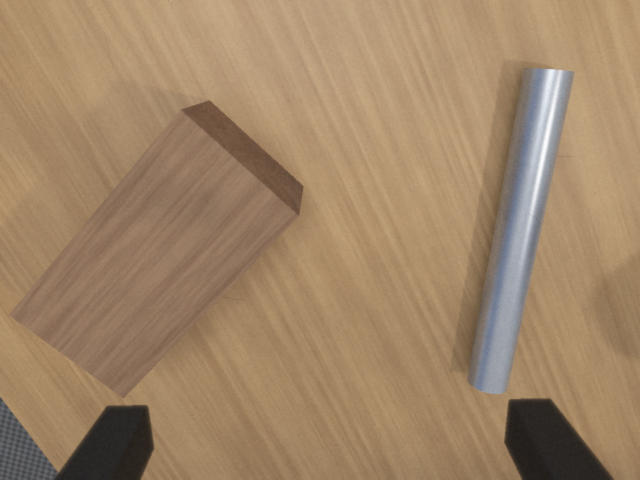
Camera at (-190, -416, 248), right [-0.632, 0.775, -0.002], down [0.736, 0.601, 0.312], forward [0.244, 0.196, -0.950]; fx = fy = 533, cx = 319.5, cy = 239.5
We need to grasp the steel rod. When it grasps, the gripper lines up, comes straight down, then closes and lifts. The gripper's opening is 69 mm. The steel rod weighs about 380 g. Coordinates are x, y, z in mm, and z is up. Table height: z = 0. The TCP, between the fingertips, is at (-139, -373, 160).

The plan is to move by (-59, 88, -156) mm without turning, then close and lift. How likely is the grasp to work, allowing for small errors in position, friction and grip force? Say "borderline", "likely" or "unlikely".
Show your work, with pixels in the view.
Open fingertips: (471, 235) and (616, 232)
Their height above the table: 5 mm
Way in: clear.
The fingers overlap it by 16 mm from their tips.
Width at the pads: 20 mm
Once gripped, the pads press on it head-on.
Weight: about 380 g
Center of mass: (515, 241), 2 mm horizontally from the middle of where it's gripped
The pads can hold that.
Answer: likely

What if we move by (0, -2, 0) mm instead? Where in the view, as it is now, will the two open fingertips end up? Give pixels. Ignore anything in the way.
(142, 422) and (498, 416)

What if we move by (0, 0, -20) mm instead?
(178, 371) and (477, 366)
